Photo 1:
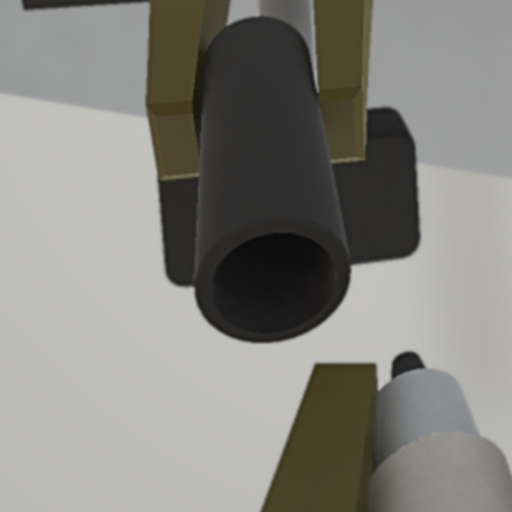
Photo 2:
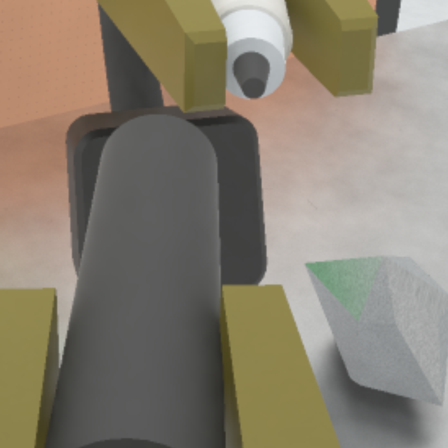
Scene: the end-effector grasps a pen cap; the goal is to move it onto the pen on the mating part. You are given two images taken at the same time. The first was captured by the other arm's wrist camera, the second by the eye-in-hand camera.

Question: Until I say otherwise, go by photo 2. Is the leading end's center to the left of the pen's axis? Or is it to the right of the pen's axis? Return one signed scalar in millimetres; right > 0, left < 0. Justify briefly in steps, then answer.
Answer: Leading end at (159, 164), pen at (253, 88)
Gap along the axis ≈ 3.4 mm
Pushed straight on, it lands at (160, 149)
Its miss has a component of 93.9 px left
Scale that way ≈ 8.17 px/mm
Offset = 93.9 / 8.17 = 11.5 mm
Answer: -11.5

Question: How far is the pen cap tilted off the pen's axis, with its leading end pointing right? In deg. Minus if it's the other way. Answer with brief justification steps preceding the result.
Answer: Leading end at (159, 164)
30 mm back along its center line: (143, 360)
If it were straight, that would be at (143, 360)
The difference has a component of 0.0 px left
At about 11.39 px/mm, that's 0.0 / 11.39 = 0.0 mm
Its back end leans asin(0.0 / 30) = 0° that way
Answer: 0

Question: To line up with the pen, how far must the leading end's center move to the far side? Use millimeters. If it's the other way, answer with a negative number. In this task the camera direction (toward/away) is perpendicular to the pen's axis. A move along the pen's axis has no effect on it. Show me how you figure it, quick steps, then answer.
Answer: Photo 2: leading end at (159, 164), pen at (253, 88)
Photo 1: leading end at (274, 284), pen at (406, 363)
Let g be the gap along the axis, d the offset away from photo 2's camera, and s the offset to the right in photo 2
s ≈ -11.5 mm
In photo 2 it looks 7.8 mm out along the axis: 0.48 g + 0.87 d + 0.1 s = 7.8
In photo 1 it looks 9.7 mm out along the axis: 0.72 g + 0.68 d - 0.13 s = 9.7
Solving: g = 3.5 mm, d = 8.4 mm
Answer: -8.4

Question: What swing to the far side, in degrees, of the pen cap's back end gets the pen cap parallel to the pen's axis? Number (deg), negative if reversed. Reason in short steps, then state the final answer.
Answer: If it were straight, the pen cap would be seen about 33° from end-on
It's seen about 33° from end-on
Its back end leans 33 - 33 = 0°
Answer: 0
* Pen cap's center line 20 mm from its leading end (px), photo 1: (265, 162)
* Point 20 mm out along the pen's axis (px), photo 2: (265, 187)
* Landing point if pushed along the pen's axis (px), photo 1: (276, 310)

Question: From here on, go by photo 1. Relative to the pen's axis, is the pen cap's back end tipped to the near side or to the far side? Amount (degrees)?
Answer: 0°
